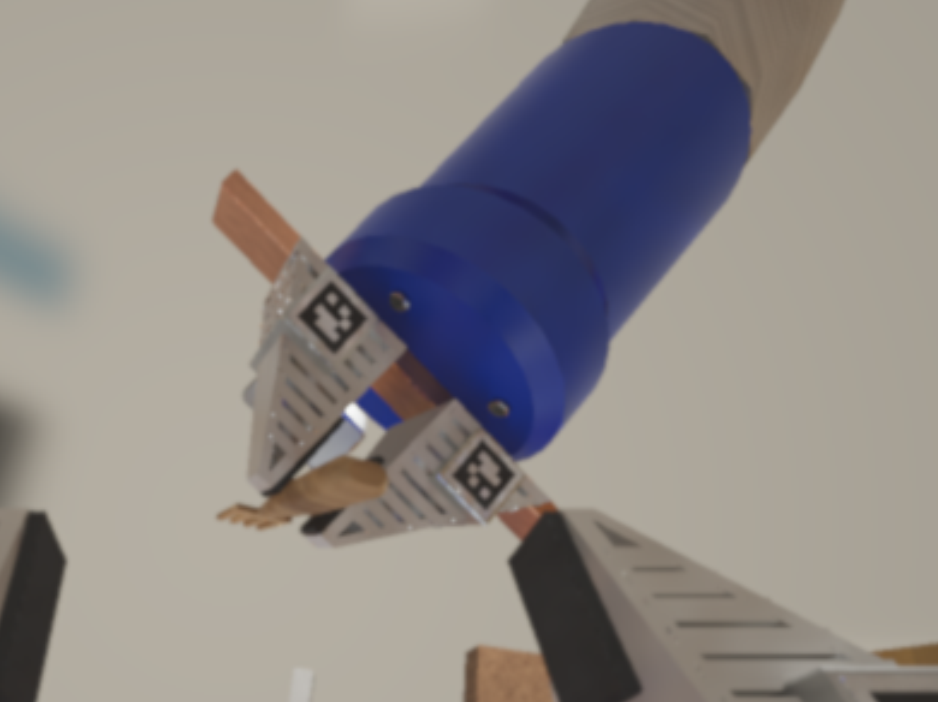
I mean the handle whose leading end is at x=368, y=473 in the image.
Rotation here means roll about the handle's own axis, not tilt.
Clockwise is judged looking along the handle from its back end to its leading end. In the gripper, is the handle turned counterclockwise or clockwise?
Clockwise
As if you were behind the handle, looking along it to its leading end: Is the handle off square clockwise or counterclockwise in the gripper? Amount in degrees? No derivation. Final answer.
29.3° clockwise
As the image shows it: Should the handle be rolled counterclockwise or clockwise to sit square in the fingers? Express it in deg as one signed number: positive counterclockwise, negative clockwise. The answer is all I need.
-29.3
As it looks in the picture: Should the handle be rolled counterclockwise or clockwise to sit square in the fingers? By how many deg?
29.3° clockwise
